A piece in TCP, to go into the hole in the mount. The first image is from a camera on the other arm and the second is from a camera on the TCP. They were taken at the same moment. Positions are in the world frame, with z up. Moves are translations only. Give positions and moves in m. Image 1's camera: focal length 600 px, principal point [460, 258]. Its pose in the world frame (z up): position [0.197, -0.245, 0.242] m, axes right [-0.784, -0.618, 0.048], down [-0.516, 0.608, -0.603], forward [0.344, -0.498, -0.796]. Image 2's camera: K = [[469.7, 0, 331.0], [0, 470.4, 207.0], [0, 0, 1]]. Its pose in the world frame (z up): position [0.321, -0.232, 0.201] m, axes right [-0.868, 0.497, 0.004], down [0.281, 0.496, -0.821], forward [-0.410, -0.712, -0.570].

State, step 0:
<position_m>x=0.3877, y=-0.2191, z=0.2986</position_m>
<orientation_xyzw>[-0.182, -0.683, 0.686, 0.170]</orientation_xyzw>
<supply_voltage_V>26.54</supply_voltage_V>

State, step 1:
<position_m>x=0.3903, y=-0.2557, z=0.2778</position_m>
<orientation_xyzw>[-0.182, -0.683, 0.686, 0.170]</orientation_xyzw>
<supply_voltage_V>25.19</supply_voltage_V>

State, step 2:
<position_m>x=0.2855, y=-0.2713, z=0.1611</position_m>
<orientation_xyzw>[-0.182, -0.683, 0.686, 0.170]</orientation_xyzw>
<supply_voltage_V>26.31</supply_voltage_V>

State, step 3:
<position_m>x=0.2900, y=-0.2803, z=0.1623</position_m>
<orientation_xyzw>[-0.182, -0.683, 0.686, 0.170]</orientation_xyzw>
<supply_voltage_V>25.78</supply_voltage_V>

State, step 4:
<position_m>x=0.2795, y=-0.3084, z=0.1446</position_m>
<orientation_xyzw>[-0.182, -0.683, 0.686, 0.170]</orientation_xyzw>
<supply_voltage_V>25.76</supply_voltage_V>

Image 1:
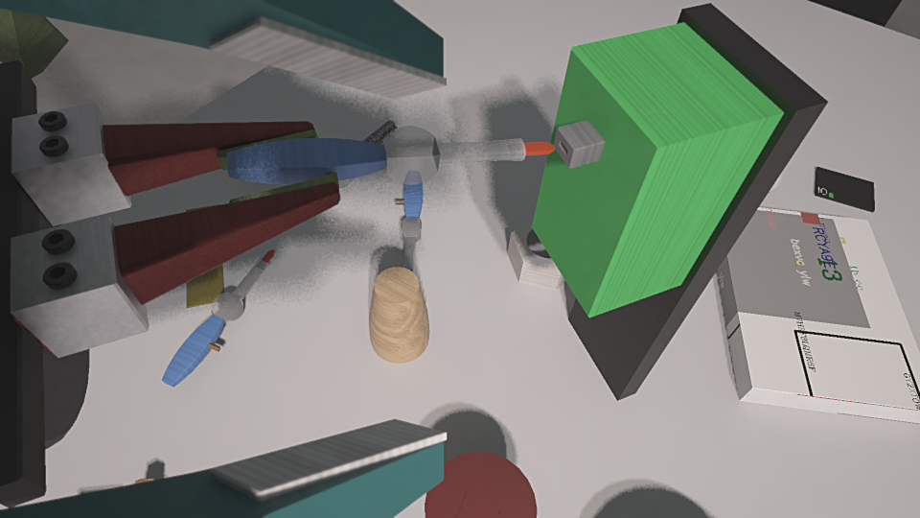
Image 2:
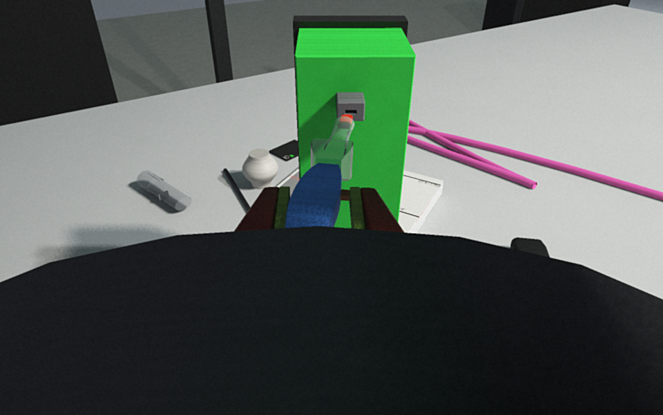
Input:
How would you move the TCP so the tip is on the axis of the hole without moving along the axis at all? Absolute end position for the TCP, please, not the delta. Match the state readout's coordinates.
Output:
x=0.2785, y=-0.3079, z=0.1447
